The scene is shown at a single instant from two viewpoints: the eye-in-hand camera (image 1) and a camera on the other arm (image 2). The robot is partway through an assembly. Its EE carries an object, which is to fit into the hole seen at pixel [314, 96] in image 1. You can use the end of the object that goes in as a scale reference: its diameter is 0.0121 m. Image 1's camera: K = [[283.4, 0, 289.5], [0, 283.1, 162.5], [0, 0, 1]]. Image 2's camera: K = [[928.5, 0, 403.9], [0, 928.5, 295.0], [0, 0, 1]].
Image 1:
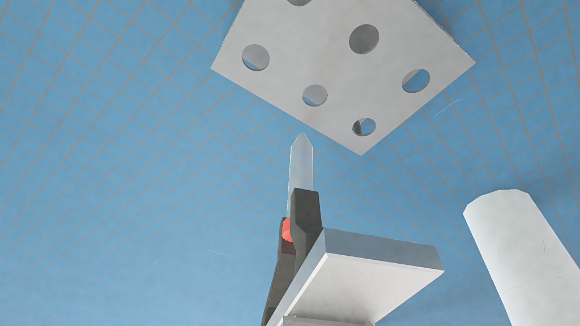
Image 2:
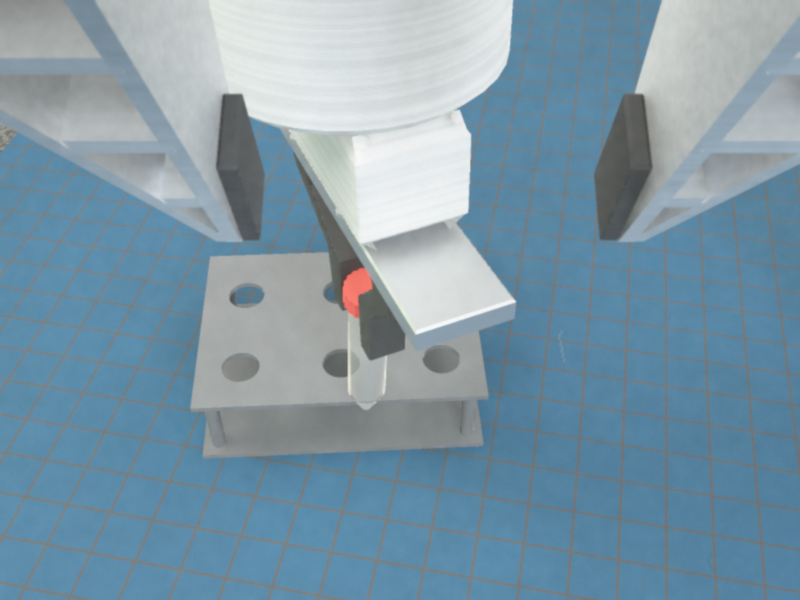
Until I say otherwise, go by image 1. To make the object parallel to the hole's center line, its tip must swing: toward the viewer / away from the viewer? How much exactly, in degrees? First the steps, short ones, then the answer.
Tip at (302, 134)
30 mm back along its center line: (301, 176)
If it were straight, that would be at (302, 173)
The difference has a component of 4.0 px away from the viewer
At about 1.34 px/mm, that's 4.0 / 1.34 = 3.0 mm
Its back end leans asin(3.0 / 30) = 6° that way, so its tip points toward the viewer
Answer: 6° away

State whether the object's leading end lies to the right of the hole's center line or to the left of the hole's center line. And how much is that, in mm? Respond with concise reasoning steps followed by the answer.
Tip at (302, 134), hole at (314, 96)
Gap along the axis ≈ 3.5 mm
Pushed straight in, it lands at (302, 130)
Its miss has a component of 13.6 px to the left
Scale that way ≈ 1.82 px/mm
Offset = 13.6 / 1.82 = 7.5 mm
Answer: 7.5 mm left

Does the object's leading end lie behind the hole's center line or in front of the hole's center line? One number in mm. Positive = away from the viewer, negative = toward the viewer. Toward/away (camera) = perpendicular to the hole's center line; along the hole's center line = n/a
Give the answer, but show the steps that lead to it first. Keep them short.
Image 1: tip at (302, 134), hole at (314, 96)
Image 2: tip at (365, 406), hole at (341, 362)
Let g be the gap along the axis, d the offset away from image 1's camera, and s the offset to the right in image 1
s ≈ -7.4 mm
In image 1 it looks 20.6 mm out along the axis: 0.53 g + 0.84 d + 0.04 s = 20.6
In image 2 it looks -14.9 mm out along the axis: 0.65 g - 0.62 d + 0.45 s = -14.9
Solving: g = 3.7 mm, d = 22.5 mm
Answer: 22.5
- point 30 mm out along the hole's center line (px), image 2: (337, 303)
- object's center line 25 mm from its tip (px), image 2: (367, 362)
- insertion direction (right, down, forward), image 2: [0.00, 0.70, 0.71]
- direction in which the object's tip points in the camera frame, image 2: [-0.05, 0.63, 0.77]
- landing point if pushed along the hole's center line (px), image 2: (366, 412)
